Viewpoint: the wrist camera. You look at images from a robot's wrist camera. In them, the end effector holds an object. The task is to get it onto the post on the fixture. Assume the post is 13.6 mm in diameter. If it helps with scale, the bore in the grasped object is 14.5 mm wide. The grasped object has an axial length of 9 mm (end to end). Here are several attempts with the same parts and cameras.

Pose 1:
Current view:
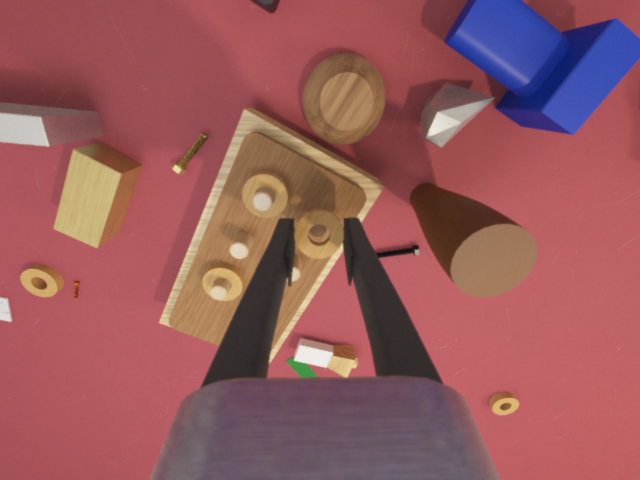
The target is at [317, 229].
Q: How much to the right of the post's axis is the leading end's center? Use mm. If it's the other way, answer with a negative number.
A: 0.9
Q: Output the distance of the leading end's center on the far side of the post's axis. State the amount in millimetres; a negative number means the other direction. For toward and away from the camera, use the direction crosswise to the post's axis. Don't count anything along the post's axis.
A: -1.4
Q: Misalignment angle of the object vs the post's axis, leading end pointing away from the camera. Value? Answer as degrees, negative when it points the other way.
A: 11
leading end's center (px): [319, 232]
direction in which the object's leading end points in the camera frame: [-0.01, -0.26, 0.97]

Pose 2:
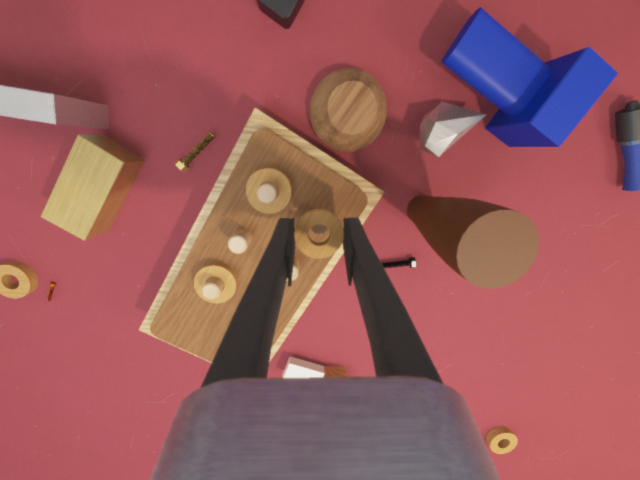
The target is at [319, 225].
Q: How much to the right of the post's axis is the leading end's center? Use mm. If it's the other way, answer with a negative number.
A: -0.9
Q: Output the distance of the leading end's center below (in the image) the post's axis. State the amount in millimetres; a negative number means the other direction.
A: 2.5
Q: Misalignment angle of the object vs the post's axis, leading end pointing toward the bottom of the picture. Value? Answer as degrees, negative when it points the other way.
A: 2
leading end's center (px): [319, 232]
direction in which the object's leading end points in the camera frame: [-0.01, -0.26, 0.97]

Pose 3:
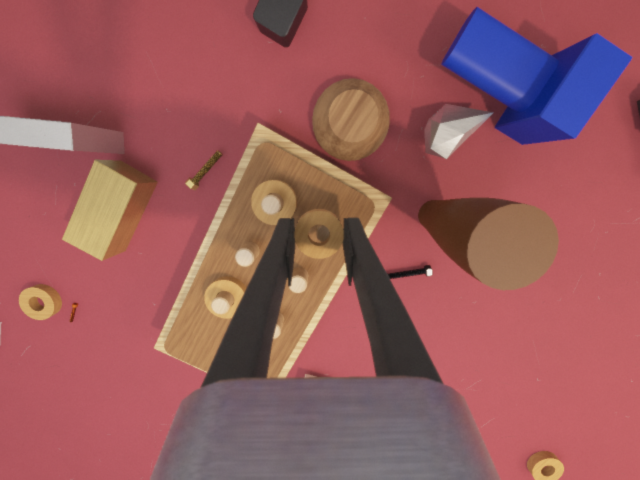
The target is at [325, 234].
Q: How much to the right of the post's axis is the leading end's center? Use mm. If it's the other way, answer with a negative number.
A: -4.7
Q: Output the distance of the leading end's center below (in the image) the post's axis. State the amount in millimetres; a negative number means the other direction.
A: -2.2
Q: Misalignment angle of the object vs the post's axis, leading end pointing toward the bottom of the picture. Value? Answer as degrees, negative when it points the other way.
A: -2
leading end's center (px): [319, 232]
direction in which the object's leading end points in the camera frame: [-0.01, -0.26, 0.97]

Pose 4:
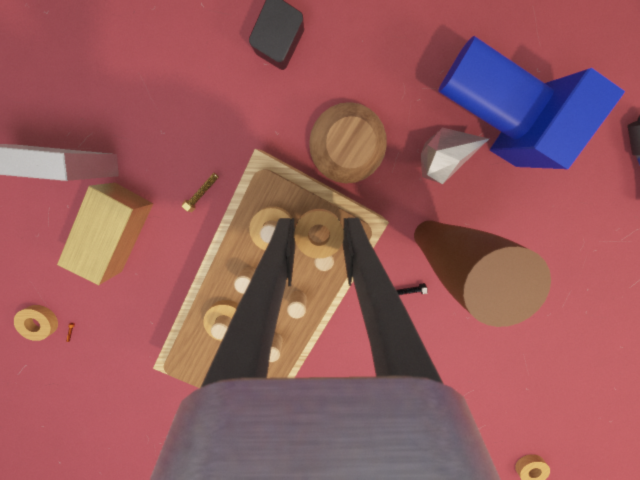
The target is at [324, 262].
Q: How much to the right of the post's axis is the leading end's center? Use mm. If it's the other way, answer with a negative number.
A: -2.4
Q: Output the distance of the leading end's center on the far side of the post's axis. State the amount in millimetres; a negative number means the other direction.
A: -21.9
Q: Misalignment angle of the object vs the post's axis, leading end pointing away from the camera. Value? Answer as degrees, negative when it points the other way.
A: 0
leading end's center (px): [319, 232]
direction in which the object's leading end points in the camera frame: [-0.01, -0.26, 0.96]

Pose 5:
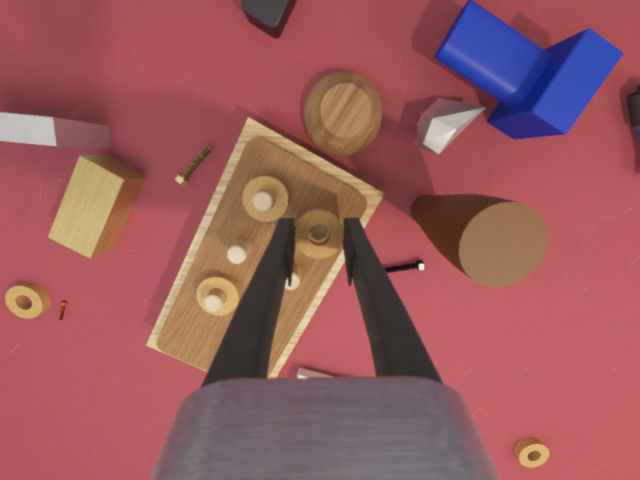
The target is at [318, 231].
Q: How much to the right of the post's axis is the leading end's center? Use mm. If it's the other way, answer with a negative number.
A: 0.1
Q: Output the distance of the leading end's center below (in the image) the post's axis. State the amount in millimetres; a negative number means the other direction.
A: 0.2
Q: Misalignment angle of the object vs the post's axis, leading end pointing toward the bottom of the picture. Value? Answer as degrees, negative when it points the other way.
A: 0
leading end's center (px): [318, 232]
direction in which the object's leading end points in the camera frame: [-0.07, -0.26, 0.96]
